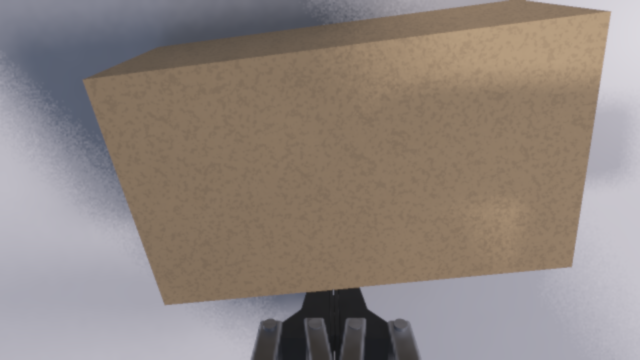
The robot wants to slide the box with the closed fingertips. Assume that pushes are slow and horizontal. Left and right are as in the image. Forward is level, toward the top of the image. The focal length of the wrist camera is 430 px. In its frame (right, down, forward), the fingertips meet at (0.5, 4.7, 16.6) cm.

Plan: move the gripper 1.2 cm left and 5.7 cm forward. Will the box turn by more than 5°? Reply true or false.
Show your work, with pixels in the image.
The push goes from (333, 300) to (298, 165).
In the image, it goes mostly up.
The center of mass is at (346, 147). Projected to the push's height, it's at (344, 133).
The push's line passes left of the center of mass.
Pushing up, left of the center of mass, turns it clockwise.
Answer: true
